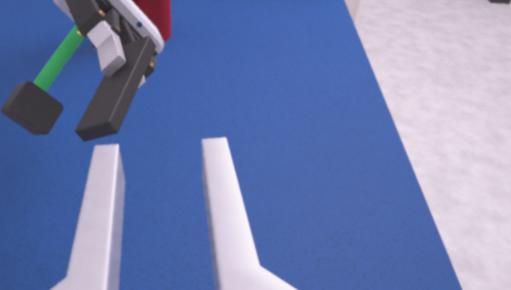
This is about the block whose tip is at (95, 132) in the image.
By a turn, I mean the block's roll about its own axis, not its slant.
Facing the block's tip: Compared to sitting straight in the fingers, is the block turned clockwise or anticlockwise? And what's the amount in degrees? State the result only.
9 degrees clockwise
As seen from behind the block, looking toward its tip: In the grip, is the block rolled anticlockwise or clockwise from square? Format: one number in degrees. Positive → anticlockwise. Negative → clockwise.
9
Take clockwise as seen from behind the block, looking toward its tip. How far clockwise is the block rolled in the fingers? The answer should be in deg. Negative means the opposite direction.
-9
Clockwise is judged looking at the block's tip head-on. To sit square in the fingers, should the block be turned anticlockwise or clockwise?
Anticlockwise
